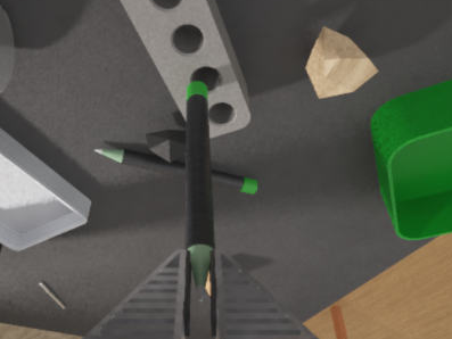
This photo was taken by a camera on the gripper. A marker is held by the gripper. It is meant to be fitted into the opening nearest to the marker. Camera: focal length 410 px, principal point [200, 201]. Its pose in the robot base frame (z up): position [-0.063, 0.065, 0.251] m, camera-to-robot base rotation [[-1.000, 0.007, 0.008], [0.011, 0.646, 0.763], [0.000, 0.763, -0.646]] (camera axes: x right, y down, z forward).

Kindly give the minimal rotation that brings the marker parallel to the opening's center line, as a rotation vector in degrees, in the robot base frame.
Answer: [-1, 1, 0]

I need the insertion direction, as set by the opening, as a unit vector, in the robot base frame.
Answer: [0.00, 0.00, -1.00]

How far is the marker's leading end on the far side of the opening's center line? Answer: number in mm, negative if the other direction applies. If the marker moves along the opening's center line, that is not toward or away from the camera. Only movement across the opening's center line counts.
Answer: 4

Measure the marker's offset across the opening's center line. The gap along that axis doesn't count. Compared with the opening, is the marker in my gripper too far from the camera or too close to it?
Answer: It's too far from the camera.

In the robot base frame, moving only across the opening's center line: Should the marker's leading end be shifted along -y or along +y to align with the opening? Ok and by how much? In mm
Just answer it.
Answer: 3 mm -y

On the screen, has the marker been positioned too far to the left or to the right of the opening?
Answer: It has been positioned too far to the left.

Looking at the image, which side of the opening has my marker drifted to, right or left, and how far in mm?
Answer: Left, 6 mm

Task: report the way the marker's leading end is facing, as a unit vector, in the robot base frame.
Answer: [0.02, 0.01, -1.00]

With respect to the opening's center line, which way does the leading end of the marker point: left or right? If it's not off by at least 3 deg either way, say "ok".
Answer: ok

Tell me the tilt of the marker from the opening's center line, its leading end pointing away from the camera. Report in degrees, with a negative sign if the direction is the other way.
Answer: 0.5

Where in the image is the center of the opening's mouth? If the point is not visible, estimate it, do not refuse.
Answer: [206, 80]

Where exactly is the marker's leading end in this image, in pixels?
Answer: [196, 89]

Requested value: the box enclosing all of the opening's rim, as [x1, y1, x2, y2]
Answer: [191, 67, 220, 92]

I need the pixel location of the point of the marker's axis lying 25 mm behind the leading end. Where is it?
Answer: [197, 114]

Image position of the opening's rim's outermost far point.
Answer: [206, 92]

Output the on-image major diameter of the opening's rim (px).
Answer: 29

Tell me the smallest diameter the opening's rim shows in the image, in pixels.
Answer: 25

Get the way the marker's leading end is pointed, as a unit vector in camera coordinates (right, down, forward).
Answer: [-0.02, -0.76, 0.65]

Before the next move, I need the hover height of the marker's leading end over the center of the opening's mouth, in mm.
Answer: 4

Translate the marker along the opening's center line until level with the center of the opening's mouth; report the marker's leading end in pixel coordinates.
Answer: [197, 85]
